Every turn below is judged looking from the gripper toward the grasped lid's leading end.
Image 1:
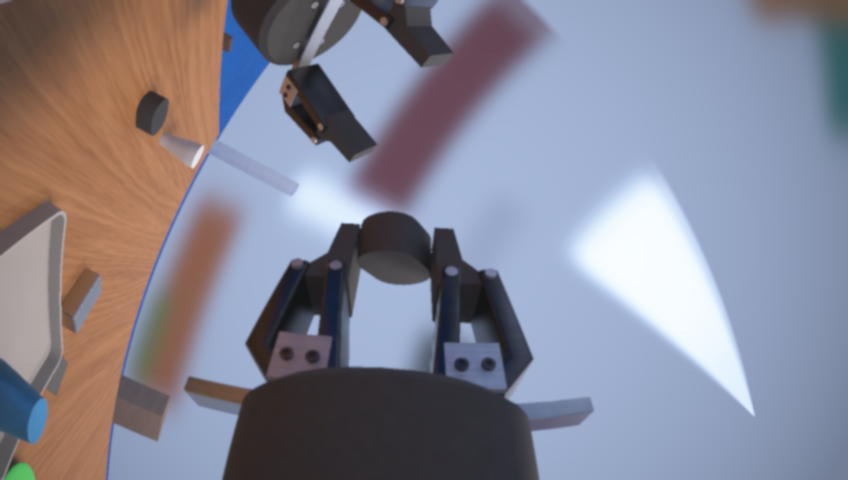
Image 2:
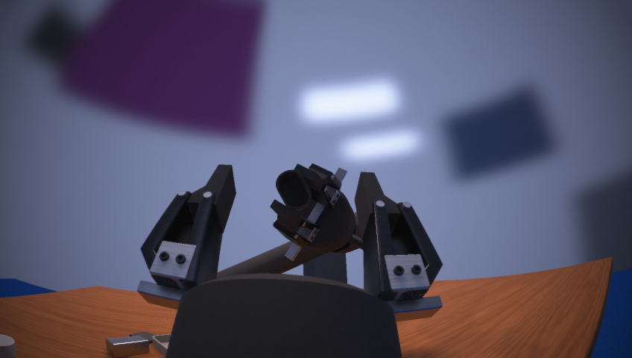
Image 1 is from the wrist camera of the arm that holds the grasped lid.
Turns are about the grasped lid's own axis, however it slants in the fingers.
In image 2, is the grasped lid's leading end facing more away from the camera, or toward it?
Toward
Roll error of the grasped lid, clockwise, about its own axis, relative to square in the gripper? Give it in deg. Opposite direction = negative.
-28
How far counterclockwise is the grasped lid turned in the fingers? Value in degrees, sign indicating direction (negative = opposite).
28
